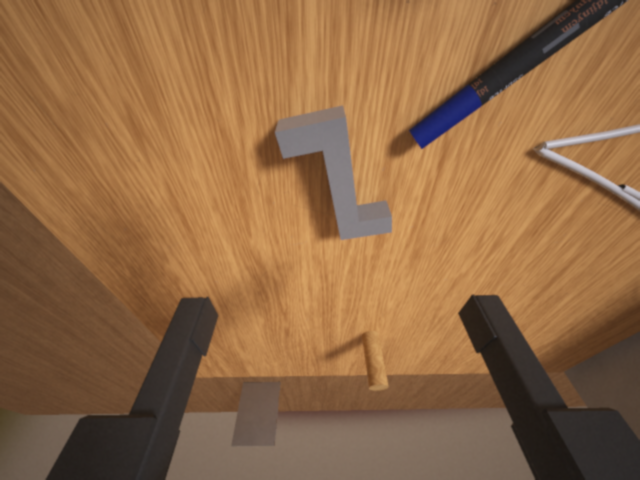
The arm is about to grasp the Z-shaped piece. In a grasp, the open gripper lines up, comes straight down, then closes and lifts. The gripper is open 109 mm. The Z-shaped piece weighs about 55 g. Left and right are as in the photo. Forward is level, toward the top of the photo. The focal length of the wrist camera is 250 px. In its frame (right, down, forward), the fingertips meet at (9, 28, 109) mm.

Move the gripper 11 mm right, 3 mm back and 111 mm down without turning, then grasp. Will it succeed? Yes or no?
Yes

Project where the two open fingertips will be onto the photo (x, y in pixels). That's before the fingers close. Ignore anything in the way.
(272, 178) and (415, 178)

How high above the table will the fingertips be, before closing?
11 mm

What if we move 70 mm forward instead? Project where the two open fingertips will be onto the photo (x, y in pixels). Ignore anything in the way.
(125, 146) and (578, 146)

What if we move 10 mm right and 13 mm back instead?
(242, 319) and (473, 317)

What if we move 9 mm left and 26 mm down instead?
(211, 260) and (425, 259)

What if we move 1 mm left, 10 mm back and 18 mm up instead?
(205, 359) and (470, 356)
